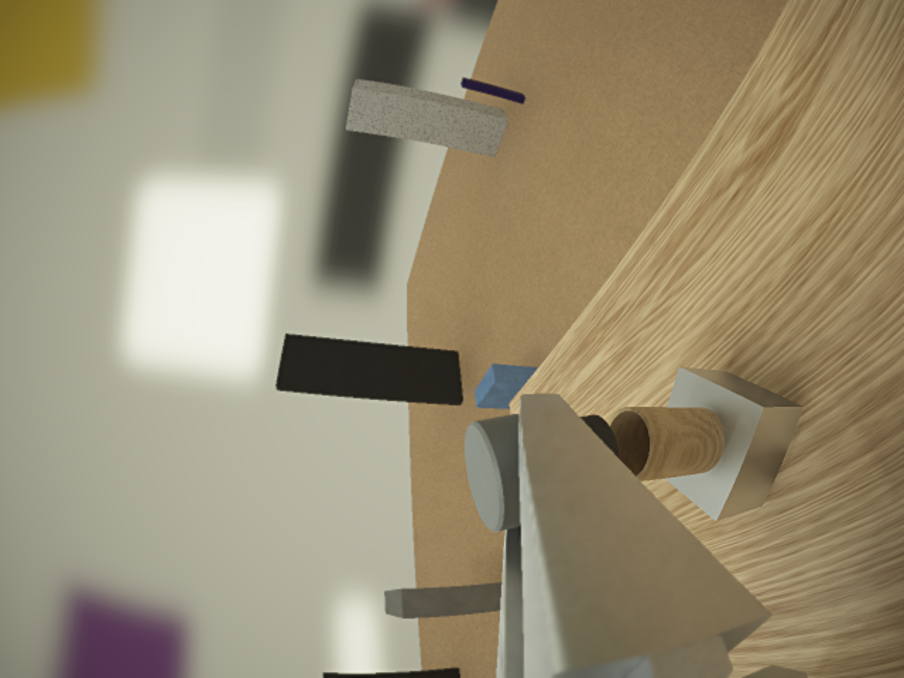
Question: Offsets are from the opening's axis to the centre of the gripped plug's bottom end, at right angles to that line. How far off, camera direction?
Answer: 7.2 mm too close to the camera.
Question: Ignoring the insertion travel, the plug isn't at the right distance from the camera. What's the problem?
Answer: It's too close to the camera.
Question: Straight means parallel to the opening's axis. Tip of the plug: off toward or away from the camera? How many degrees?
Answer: Toward, 5°
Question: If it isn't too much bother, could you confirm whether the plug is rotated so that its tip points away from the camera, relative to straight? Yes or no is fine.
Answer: No
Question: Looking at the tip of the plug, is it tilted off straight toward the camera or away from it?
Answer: Toward
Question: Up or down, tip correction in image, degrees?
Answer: Down 12°
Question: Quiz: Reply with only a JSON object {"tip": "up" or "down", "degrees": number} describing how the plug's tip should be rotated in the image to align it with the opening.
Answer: {"tip": "down", "degrees": 12}
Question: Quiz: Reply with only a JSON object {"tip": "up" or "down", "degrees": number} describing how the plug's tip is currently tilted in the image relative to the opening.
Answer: {"tip": "up", "degrees": 12}
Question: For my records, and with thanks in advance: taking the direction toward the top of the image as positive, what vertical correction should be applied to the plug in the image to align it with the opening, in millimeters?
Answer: +0.9 mm
